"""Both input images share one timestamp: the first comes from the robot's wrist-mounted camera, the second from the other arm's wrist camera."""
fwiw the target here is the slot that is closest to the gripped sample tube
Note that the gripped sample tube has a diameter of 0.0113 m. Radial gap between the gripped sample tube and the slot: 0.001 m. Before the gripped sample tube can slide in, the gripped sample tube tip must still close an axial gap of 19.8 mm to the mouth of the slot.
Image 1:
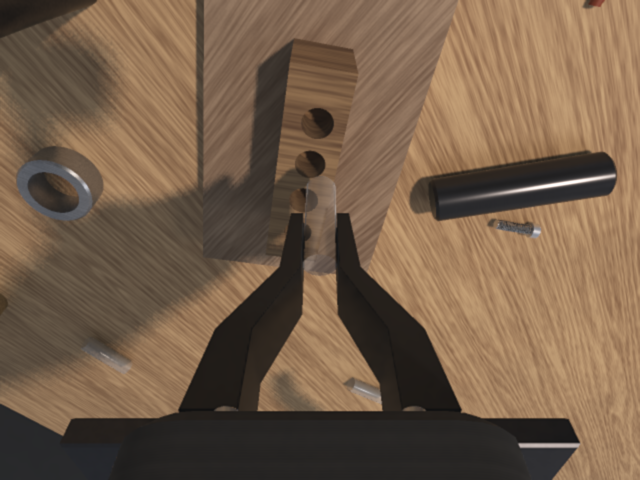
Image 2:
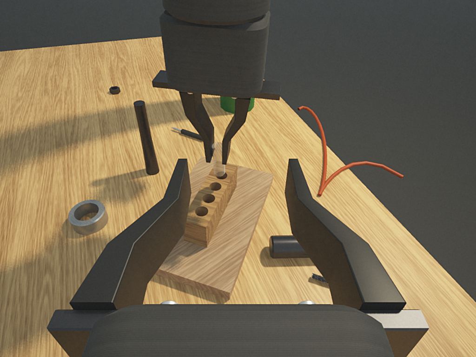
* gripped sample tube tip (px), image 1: (321, 186)
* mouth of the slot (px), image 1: (310, 164)
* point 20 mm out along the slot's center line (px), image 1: (309, 189)
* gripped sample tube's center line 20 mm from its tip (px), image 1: (320, 222)
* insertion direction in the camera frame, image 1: [0.00, -0.63, 0.78]
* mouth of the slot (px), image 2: (215, 186)
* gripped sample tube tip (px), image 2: (219, 172)
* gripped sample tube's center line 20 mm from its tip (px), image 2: (218, 160)
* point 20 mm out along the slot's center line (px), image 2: (215, 172)
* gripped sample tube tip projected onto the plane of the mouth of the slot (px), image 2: (219, 186)
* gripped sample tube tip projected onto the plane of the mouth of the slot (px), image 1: (320, 161)
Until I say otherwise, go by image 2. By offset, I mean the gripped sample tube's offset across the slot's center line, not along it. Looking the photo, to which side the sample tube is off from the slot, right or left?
Right
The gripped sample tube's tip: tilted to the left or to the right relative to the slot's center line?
right
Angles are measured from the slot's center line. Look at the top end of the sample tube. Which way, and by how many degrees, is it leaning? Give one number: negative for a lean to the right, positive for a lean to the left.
+2°
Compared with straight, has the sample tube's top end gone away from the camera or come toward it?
Toward
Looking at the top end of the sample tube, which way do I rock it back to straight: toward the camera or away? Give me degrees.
Away from the camera, 9°
